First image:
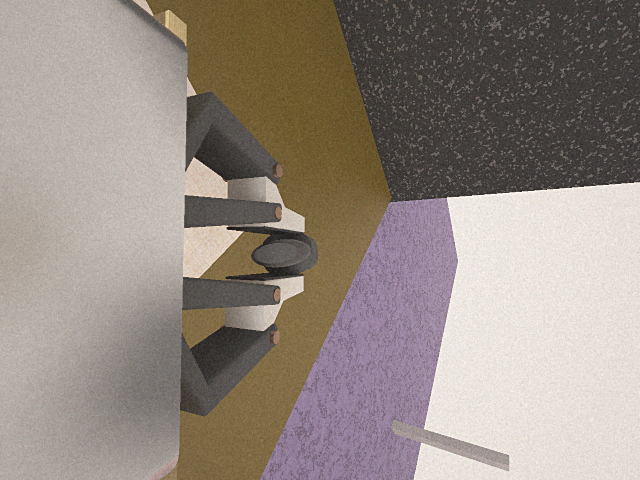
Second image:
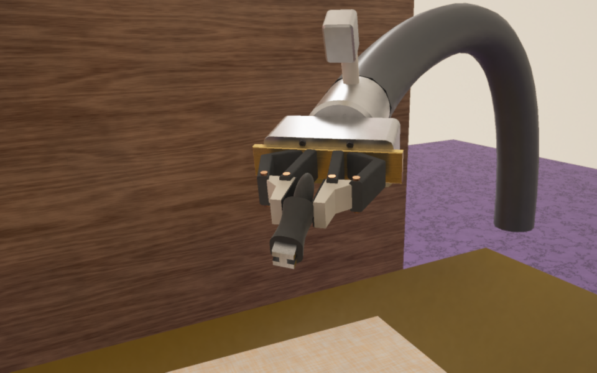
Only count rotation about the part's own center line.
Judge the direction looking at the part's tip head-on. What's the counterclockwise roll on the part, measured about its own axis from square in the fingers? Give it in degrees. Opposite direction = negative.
-8
